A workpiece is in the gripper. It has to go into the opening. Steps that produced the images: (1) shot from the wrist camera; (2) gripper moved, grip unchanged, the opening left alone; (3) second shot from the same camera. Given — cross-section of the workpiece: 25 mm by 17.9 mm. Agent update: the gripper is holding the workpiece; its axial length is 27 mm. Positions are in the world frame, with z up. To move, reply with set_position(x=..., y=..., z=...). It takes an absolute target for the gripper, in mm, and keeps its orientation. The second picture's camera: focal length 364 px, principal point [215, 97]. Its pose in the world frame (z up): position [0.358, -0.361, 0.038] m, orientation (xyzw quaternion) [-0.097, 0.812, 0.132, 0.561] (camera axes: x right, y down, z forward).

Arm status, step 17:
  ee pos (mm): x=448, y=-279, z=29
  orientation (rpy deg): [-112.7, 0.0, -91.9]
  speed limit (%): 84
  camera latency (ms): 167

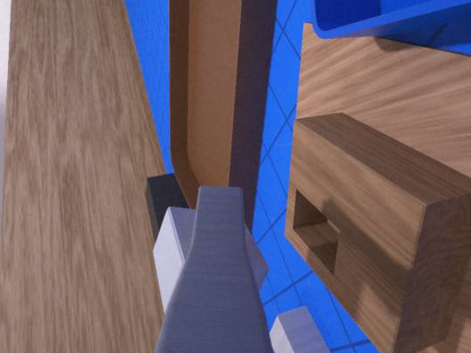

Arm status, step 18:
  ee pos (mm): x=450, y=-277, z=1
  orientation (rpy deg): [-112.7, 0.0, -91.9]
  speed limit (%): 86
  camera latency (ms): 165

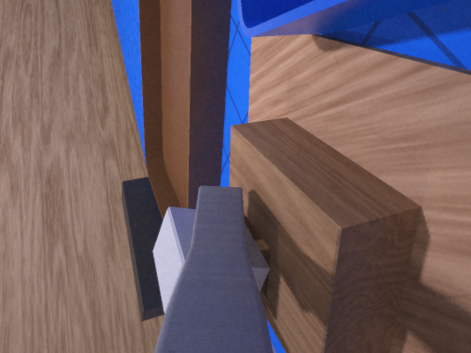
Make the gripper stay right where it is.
set_position(x=450, y=-277, z=1)

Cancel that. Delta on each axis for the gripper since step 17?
x=2, y=2, z=-28

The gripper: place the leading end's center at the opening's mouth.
set_position(x=455, y=-278, z=-3)
